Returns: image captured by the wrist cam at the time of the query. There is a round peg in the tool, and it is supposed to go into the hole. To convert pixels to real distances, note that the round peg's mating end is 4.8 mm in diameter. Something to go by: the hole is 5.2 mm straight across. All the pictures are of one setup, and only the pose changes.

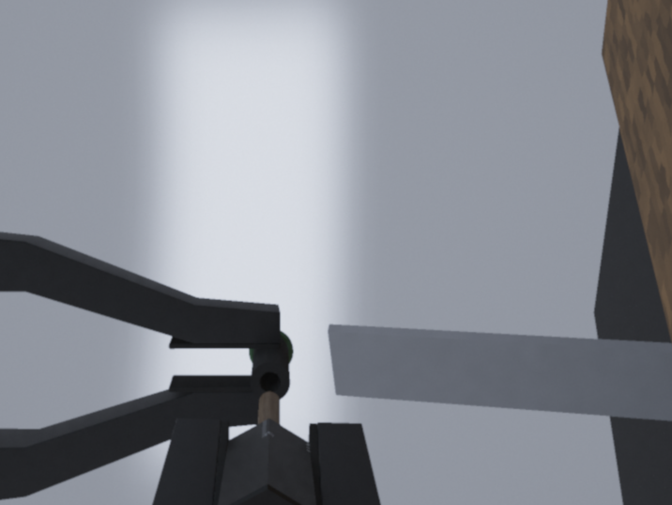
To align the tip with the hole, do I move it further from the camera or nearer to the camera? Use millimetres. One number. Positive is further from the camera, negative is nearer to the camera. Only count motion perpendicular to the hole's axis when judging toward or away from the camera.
-0.1
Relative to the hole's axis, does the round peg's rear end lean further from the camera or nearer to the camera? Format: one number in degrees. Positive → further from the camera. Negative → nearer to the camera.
0
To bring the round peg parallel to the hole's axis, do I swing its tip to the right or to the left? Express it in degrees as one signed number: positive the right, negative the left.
0
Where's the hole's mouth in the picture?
[270, 382]
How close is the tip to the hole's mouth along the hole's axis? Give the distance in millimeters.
16.5 mm

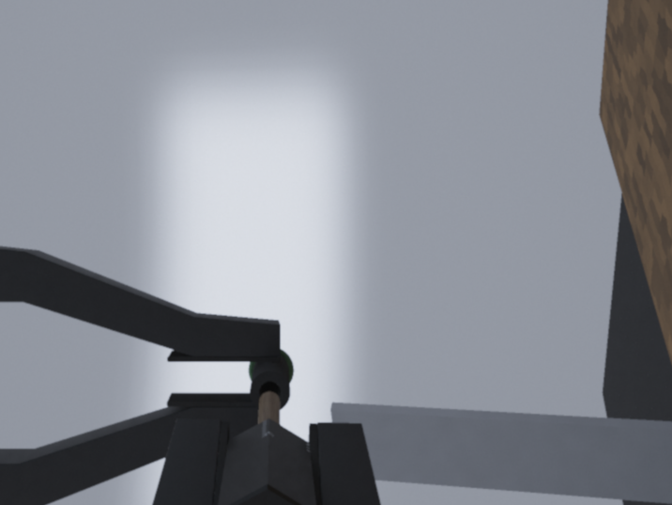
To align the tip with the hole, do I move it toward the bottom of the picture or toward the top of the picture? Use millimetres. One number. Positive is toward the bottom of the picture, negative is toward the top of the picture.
0.2
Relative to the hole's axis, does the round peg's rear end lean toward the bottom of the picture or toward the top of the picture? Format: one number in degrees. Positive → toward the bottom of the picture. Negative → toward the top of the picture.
5
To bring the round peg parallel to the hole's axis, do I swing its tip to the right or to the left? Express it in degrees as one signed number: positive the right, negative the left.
0
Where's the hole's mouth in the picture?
[270, 391]
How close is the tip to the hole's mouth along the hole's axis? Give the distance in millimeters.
Can't tell exactly from nearly end-on: about 0 to 21 mm. A look from the side would settle it.

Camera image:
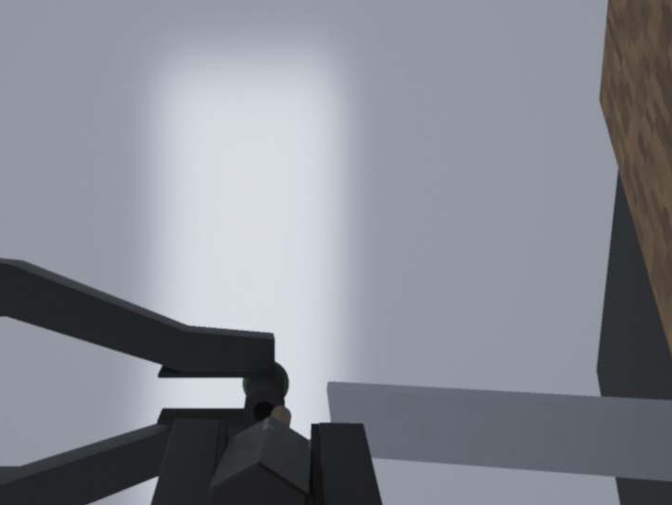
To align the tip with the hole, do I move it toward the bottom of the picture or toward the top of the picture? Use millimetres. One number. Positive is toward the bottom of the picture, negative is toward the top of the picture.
0.2
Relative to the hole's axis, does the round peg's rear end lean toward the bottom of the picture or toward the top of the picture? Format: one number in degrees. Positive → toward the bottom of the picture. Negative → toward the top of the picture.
-1
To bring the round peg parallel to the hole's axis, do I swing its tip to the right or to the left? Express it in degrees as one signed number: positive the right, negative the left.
-3
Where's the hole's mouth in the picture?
[264, 412]
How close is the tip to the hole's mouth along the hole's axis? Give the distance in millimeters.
Can't tell exactly from nearly end-on: about 0 to 12 mm. A look from the side would settle it.

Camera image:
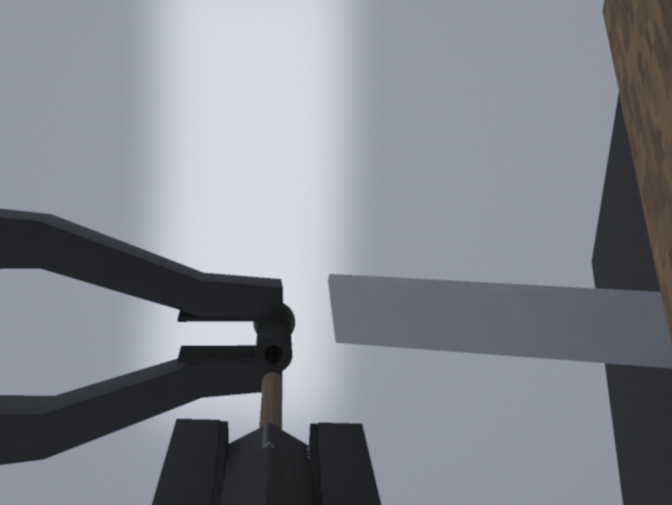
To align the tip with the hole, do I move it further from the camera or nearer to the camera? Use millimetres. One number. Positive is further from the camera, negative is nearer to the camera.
2.3
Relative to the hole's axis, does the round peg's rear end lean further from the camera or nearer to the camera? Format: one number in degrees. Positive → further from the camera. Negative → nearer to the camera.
4
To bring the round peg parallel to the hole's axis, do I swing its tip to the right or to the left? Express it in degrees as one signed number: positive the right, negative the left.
-1
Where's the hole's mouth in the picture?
[273, 354]
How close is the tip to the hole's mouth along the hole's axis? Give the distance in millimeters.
28.5 mm

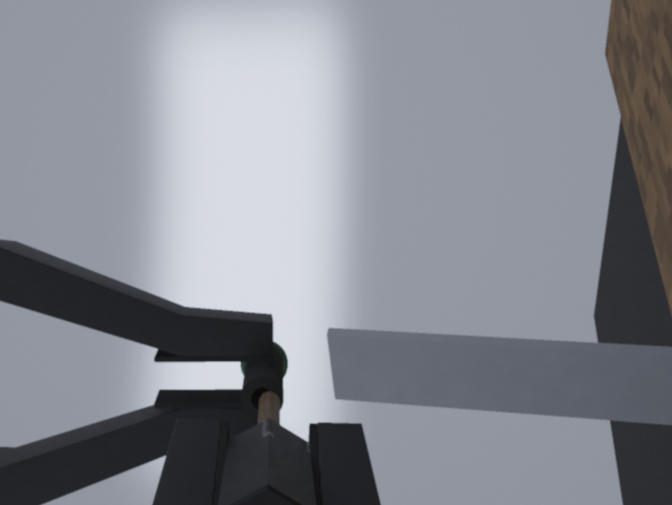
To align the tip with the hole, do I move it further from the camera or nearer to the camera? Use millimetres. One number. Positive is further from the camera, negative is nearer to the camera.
-0.2
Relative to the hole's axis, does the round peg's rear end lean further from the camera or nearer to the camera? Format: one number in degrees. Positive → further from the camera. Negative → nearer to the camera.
0
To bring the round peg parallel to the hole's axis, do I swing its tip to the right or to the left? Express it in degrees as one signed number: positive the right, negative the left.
0
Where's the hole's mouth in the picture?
[262, 398]
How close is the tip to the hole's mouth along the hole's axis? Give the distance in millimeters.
1.7 mm

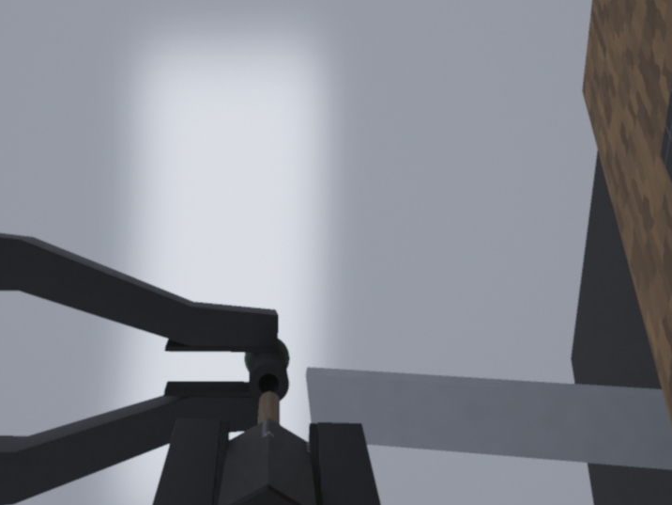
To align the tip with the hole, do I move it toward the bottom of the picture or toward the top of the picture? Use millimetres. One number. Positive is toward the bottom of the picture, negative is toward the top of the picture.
-1.3
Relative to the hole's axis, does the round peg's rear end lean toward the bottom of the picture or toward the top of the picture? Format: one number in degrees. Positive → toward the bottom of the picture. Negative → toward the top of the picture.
3
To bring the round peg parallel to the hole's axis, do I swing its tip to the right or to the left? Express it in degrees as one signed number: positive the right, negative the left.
-1
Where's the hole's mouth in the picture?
[269, 384]
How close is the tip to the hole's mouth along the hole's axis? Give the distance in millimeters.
Can't tell exactly from nearly end-on: about 0 to 20 mm. A look from the side would settle it.

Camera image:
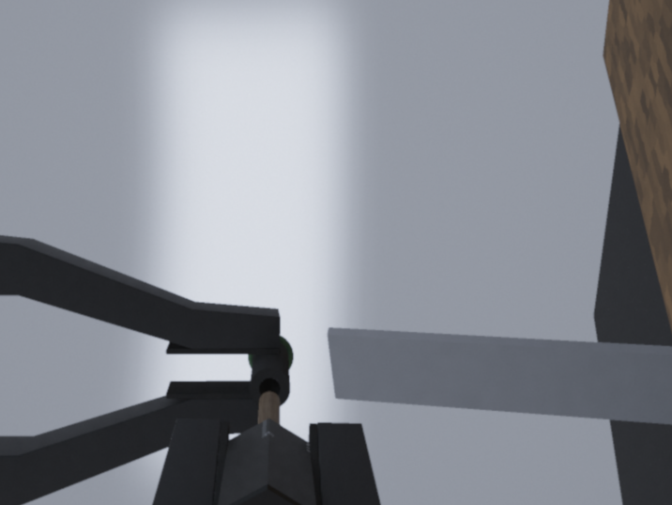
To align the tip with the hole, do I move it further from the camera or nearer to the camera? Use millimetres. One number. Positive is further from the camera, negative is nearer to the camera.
0.0
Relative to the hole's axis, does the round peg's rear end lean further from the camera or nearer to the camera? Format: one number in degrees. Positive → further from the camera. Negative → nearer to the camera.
0
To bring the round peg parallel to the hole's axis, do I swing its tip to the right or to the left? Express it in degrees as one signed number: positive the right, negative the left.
0
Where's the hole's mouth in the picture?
[269, 388]
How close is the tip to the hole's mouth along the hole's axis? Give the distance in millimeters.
11.2 mm

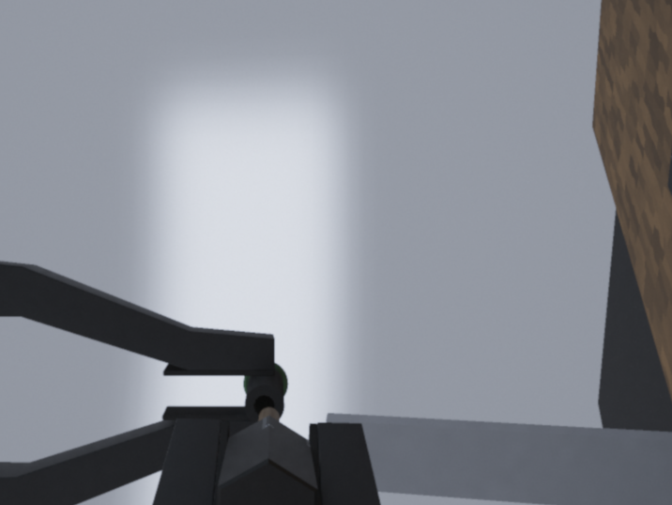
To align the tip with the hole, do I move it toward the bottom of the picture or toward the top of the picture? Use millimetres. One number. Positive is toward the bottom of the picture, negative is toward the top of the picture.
0.2
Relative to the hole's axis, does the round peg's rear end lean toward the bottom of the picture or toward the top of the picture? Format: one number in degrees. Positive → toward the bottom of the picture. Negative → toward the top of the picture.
0
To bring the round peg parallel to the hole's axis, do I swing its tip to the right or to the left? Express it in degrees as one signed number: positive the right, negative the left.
0
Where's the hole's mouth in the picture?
[264, 405]
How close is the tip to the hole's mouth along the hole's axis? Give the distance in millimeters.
Can't tell exactly from nearly end-on: about 1 to 24 mm. A look from the side would settle it.
